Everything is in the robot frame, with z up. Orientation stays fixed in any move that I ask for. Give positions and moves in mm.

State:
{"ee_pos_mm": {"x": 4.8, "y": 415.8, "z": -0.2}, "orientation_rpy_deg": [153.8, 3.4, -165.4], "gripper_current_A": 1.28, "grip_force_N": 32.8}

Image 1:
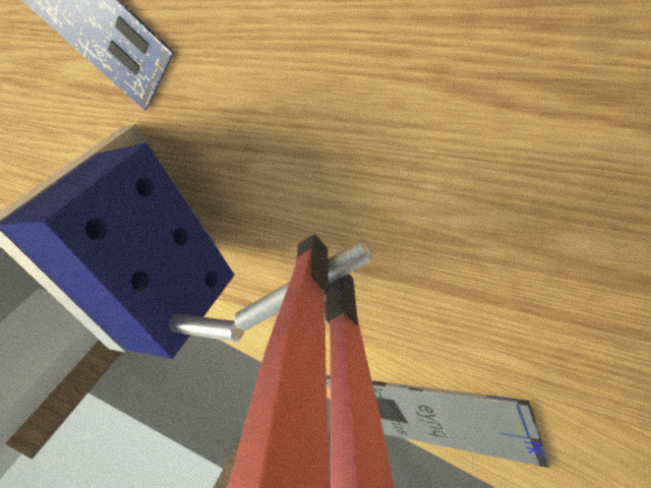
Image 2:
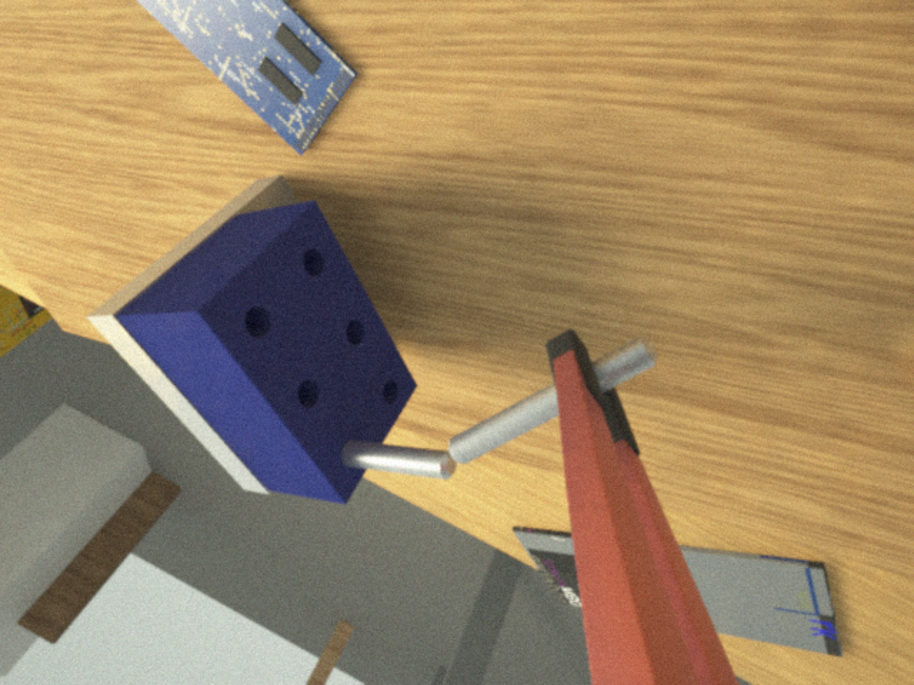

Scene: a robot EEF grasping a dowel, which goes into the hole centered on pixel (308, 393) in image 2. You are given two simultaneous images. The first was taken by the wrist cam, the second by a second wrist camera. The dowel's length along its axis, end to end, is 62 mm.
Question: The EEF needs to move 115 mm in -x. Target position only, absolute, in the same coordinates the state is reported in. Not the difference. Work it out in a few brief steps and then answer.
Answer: Now at {"x": 4.8, "y": 415.8, "z": -0.2}
Move by {"x": -115.0, "y": 0.0, "z": 0.0}
x: 4.8 - 115.0 = -110.2
y: 415.8 + 0.0 = 415.8
z: -0.2 + 0.0 = -0.2
Answer: {"x": -110.2, "y": 415.8, "z": -0.2}
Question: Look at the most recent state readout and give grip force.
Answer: 32.8 N
